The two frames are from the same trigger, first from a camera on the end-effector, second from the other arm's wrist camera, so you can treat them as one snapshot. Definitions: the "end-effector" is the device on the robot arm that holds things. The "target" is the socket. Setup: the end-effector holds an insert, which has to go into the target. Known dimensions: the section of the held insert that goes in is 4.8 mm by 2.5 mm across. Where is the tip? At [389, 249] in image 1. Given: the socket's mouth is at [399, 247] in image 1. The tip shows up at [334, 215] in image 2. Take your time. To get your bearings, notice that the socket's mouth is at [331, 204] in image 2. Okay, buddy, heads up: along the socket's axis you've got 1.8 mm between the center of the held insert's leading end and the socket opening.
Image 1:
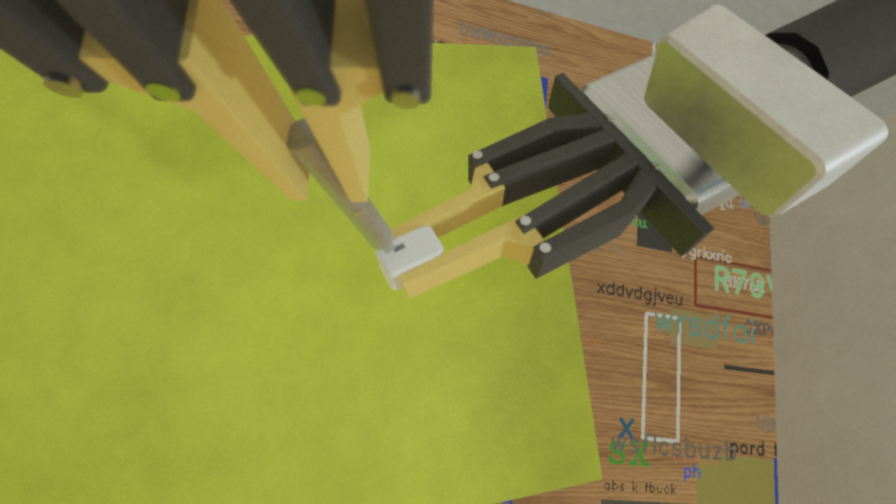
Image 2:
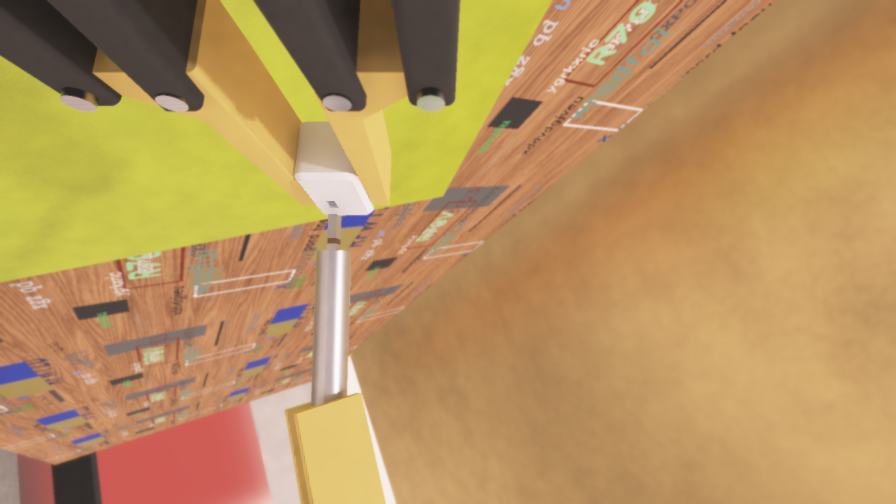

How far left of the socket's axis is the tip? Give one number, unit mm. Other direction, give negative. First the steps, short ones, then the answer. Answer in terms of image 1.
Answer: Tip at [389, 249], socket at [399, 247]
Gap along the axis ≈ 1.8 mm
Pushed straight in, it lands at [390, 251]
Its miss has a component of 9.3 px left
Scale that way ≈ 2.37 px/mm
Offset = 9.3 / 2.37 = 3.9 mm
Answer: 3.9

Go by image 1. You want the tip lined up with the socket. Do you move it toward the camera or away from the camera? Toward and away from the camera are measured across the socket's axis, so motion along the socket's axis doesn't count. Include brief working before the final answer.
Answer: Image 1: tip at [389, 249], socket at [399, 247]
Image 2: tip at [334, 215], socket at [331, 204]
Let g be the gap along the axis, d the offset away from image 1's camera, and s the offset to the right in image 1
s ≈ -3.9 mm
In image 1 it looks -0.1 mm out along the axis: 0.49 g + 0.87 d + 0.02 s = -0.1
In image 2 it looks 3.1 mm out along the axis: 0.93 g + 0.02 d - 0.38 s = 3.1
Solving: g = 1.8 mm, d = -1.0 mm
Answer: Away

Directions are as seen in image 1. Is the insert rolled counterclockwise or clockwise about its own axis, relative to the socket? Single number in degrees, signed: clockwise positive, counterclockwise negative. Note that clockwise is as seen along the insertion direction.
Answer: -1

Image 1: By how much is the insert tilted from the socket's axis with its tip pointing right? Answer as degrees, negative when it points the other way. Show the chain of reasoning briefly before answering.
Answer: Tip at [389, 249]
50 mm back along its center line: [341, 185]
If it were straight, that would be at [372, 172]
The difference has a component of 32.7 px left
At about 3.27 px/mm, that's 32.7 / 3.27 = 10.0 mm
Its tail end leans asin(10.0 / 50) = 12° that way, so its tip points right
Answer: 12

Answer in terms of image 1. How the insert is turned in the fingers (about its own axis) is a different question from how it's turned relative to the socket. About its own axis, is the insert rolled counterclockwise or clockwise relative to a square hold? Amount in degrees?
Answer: Counterclockwise, 29 degrees

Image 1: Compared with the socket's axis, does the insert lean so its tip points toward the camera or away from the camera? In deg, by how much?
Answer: Away, 2 degrees

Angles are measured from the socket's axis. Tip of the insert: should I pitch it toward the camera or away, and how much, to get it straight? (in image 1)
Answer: Toward, 2°

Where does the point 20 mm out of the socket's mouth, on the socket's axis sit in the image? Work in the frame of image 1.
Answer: [394, 222]

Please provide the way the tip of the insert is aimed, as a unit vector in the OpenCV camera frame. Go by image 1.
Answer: [0.17, 0.39, 0.91]

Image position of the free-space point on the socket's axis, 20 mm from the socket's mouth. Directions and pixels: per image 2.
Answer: [325, 272]

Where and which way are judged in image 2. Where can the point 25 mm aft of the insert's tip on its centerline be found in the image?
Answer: [332, 300]

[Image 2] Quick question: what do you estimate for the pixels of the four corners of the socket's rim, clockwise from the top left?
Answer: [323, 200], [334, 200], [339, 208], [329, 208]

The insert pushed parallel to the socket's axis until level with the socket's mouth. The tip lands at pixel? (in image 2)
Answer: [335, 209]

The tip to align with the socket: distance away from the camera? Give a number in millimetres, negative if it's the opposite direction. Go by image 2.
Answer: -3.9

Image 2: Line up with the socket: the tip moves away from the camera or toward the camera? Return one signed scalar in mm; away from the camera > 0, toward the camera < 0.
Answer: -3.9
